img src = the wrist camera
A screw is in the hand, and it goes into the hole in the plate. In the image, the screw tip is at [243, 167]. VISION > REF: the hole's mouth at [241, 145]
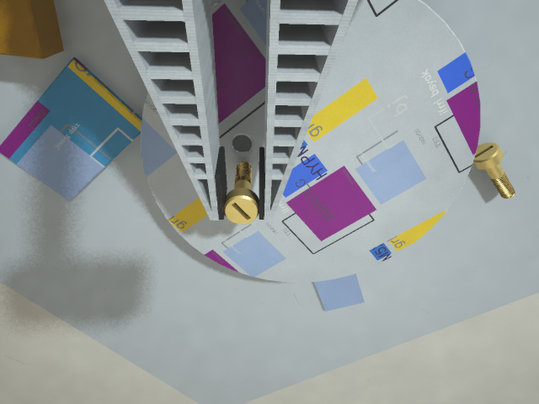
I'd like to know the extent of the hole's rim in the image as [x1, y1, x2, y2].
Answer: [231, 135, 251, 154]

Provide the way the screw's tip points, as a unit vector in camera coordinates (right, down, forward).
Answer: [-0.03, -0.56, 0.82]

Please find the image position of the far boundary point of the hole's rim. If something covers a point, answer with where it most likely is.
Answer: [241, 154]

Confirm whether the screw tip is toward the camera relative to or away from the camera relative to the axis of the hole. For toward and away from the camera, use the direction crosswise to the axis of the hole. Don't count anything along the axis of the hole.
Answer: Away

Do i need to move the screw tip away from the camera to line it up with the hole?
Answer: No

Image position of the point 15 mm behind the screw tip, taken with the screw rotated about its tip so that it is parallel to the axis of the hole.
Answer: [242, 188]

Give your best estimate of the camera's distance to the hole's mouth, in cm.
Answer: 13.1 cm

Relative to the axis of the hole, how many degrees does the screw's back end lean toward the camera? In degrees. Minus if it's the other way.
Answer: -0.4

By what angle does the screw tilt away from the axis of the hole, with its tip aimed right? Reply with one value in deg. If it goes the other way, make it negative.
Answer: -1.0

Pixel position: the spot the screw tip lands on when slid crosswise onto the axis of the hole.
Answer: [241, 146]

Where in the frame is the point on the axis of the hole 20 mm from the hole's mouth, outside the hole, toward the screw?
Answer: [238, 171]

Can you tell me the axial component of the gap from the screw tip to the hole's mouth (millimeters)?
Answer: 1.3

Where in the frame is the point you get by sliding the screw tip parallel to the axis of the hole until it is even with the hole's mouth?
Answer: [244, 166]

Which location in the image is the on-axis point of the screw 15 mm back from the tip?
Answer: [242, 188]
